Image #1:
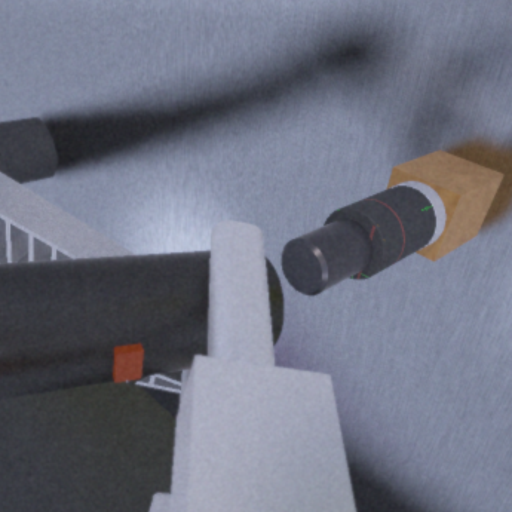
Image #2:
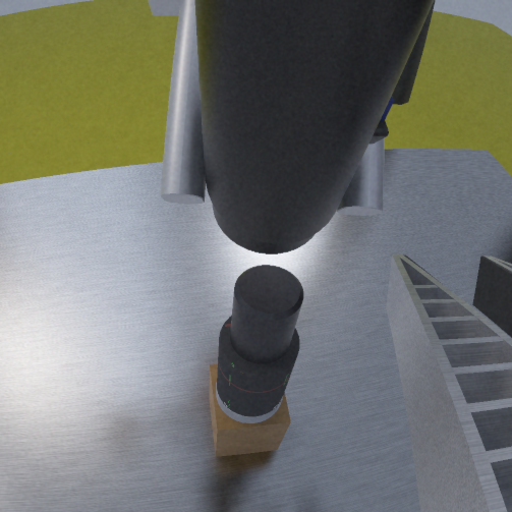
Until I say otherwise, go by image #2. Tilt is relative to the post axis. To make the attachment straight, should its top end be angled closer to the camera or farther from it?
It should be angled farther from the camera.
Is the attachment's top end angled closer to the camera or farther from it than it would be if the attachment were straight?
It's angled closer to the camera.
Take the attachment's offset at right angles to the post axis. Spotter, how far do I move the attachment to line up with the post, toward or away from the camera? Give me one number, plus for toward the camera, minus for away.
+6.1 mm
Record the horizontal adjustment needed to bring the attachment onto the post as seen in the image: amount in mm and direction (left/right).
4.3 mm right
